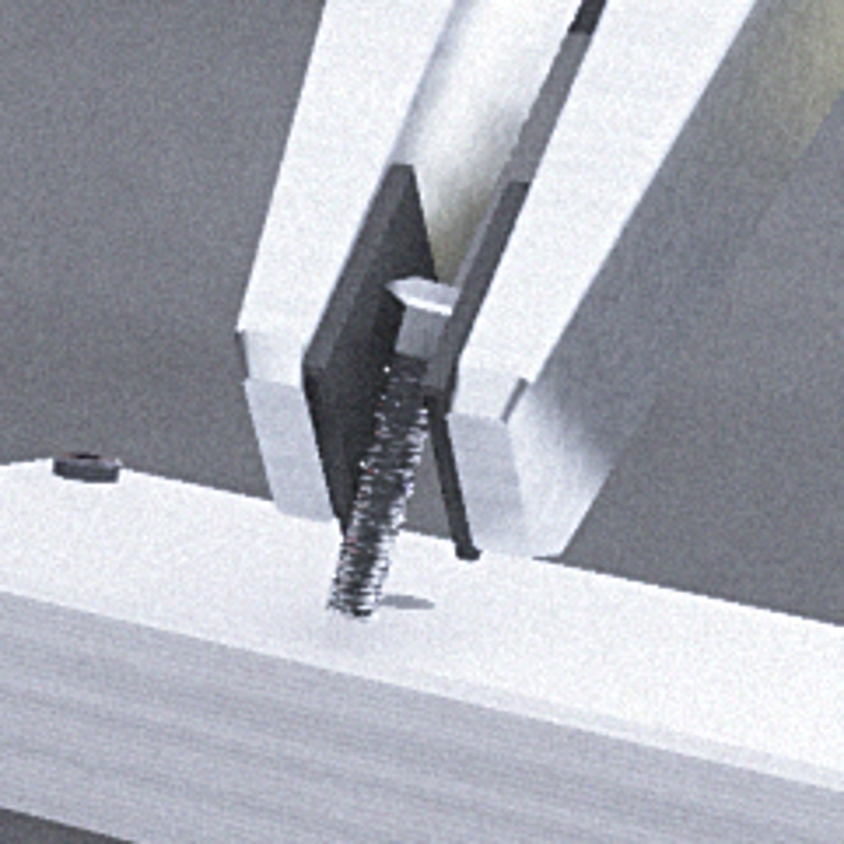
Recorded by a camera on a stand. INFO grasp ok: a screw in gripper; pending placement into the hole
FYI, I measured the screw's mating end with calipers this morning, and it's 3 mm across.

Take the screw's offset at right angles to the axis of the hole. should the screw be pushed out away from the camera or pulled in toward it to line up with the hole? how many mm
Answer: pushed out away from the camera, 7 mm
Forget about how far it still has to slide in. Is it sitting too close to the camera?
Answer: Yes
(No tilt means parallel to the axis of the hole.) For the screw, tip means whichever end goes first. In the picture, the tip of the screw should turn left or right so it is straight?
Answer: right
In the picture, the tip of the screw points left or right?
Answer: left
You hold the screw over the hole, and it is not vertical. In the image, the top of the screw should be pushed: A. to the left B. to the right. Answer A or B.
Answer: A
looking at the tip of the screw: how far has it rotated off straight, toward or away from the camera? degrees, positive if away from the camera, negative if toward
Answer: +8°
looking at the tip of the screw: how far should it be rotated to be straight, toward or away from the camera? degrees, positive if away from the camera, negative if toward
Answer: -8°
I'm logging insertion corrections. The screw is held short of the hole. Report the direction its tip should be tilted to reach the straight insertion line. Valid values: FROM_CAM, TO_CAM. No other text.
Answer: TO_CAM
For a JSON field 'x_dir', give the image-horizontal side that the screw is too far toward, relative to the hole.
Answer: left
